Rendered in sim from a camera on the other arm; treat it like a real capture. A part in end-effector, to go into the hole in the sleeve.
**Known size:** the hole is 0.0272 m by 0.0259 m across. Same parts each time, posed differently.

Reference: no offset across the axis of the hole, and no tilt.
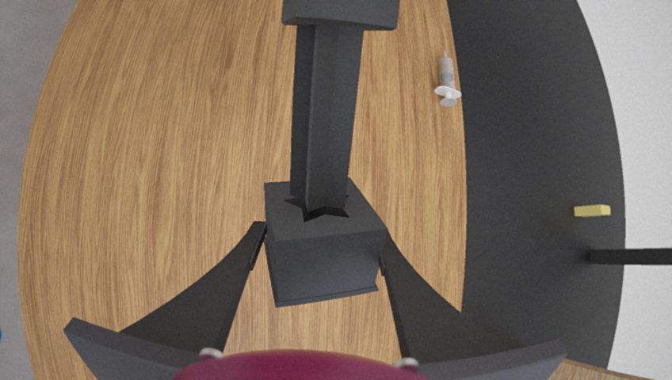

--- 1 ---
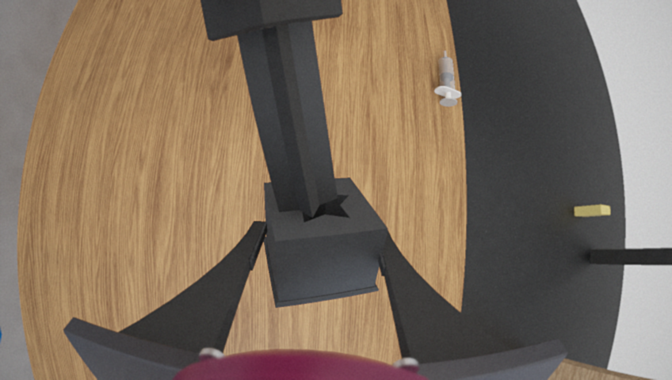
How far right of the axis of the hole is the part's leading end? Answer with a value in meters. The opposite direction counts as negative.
-0.005

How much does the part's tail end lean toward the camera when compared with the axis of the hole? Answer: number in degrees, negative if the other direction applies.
4

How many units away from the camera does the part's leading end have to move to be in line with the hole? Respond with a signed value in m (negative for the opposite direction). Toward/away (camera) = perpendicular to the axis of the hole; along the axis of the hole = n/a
0.002
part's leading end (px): [307, 200]
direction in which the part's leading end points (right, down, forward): [0.12, 0.84, 0.53]

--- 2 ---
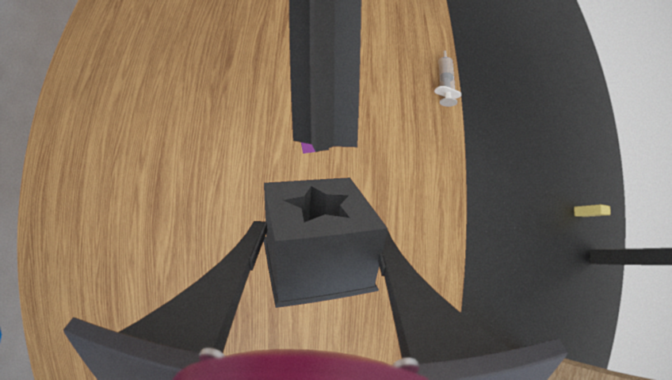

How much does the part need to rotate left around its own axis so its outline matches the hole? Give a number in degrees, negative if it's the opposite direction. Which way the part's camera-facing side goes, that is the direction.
3

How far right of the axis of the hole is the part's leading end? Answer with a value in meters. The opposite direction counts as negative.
0.001

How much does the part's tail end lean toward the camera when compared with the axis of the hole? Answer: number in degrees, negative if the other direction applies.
0

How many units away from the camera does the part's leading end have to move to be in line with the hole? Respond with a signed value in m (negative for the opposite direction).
0.004
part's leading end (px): [327, 140]
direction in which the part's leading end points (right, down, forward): [-0.01, 0.88, 0.48]
